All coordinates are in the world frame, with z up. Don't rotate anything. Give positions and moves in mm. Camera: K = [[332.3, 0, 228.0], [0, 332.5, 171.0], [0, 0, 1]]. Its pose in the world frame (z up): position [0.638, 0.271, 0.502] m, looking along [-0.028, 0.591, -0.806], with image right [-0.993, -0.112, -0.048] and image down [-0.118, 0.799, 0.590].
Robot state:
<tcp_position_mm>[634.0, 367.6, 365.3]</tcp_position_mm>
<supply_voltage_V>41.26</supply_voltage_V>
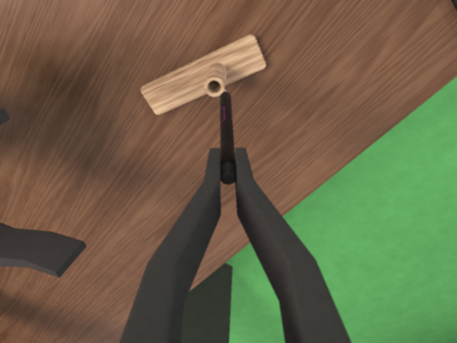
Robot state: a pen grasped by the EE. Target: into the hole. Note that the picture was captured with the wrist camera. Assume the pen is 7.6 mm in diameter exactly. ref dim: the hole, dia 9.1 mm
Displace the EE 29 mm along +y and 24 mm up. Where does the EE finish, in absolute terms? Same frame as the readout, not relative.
[634.0, 396.6, 389.3]
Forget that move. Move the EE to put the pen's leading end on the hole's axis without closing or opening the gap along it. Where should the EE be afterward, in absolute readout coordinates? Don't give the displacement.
[642.0, 366.9, 365.3]
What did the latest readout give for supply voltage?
41.26 V
